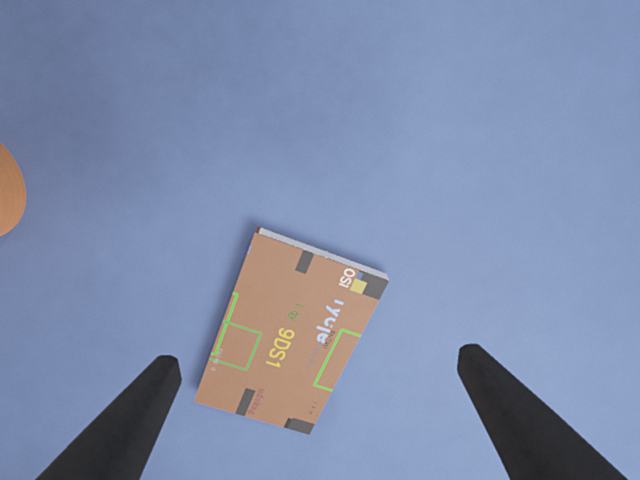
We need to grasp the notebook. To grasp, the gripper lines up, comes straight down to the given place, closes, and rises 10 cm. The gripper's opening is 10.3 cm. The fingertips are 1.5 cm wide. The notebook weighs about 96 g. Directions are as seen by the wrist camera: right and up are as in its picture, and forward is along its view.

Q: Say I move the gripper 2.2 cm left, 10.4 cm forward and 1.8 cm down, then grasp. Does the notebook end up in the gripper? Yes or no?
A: Yes
